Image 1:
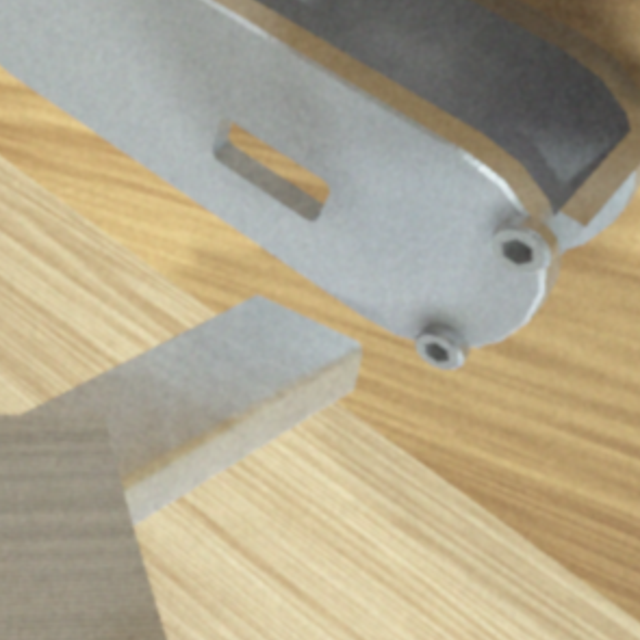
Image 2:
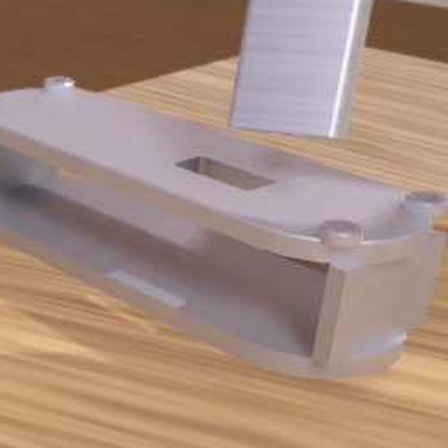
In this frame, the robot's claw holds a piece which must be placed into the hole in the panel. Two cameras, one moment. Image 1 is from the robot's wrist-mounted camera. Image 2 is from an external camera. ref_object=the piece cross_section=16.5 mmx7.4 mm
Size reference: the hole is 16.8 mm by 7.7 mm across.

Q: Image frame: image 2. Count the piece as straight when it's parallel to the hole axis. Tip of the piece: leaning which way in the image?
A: Left

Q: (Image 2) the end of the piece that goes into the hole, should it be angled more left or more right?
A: right

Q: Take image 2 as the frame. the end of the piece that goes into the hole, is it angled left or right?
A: left

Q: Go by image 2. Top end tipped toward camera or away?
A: away

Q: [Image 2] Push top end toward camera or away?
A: toward

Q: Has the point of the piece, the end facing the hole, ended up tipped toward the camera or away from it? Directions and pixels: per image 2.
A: Toward the camera

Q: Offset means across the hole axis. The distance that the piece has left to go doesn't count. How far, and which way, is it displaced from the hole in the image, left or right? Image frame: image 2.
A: 8.6 mm right

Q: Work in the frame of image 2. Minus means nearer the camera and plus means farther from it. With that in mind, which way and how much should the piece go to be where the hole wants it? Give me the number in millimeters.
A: +16.4 mm
